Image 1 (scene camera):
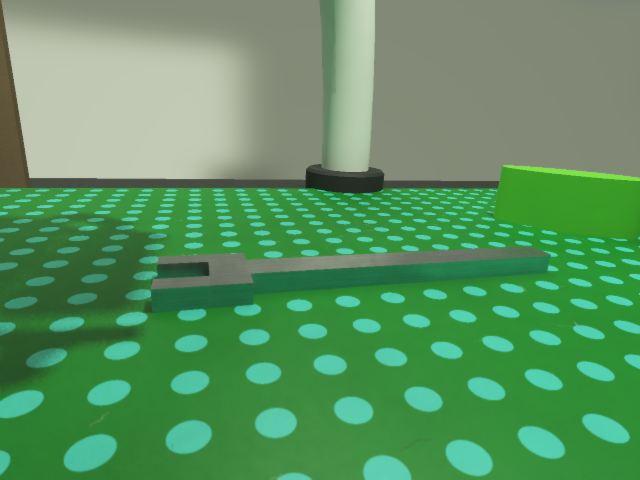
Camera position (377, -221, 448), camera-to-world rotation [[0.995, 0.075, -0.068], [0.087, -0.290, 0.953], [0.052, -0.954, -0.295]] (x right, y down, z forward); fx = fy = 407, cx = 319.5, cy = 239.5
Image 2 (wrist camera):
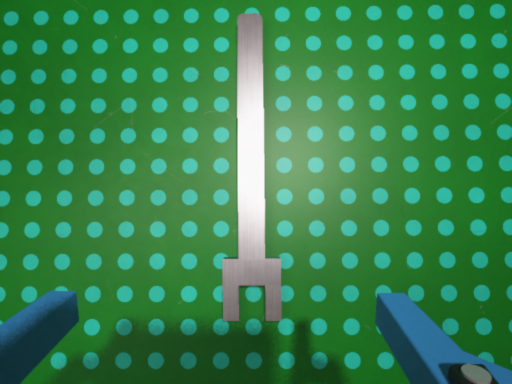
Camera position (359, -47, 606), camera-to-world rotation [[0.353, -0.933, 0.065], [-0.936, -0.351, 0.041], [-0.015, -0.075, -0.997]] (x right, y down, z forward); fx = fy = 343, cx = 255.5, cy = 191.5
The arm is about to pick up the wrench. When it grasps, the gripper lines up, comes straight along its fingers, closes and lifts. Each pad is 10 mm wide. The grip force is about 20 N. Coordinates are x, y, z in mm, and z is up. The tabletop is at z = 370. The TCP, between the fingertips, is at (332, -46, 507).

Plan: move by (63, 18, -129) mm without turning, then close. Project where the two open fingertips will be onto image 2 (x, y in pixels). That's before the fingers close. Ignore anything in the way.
(191, 157) and (317, 157)

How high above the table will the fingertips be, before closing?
8 mm

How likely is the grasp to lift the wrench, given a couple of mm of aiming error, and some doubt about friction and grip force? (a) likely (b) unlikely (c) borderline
a

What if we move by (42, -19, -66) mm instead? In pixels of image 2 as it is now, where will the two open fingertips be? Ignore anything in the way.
(219, 203) and (395, 203)

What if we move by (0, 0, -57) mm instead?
(145, 274) and (333, 275)

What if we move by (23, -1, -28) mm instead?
(144, 229) and (373, 230)

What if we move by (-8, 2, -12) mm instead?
(82, 320) and (349, 322)
